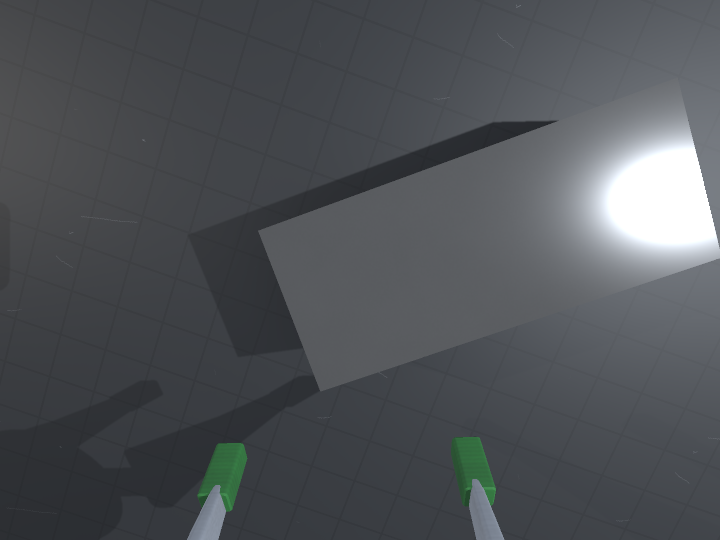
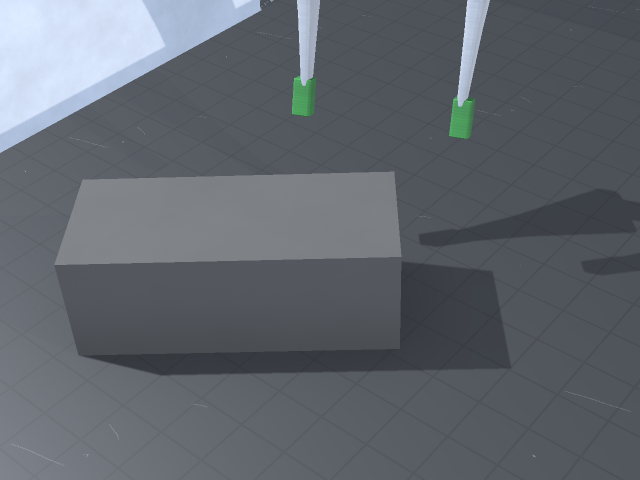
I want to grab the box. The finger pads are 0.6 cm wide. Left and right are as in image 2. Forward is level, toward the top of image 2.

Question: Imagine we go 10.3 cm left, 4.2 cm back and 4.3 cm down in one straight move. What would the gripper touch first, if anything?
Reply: The box
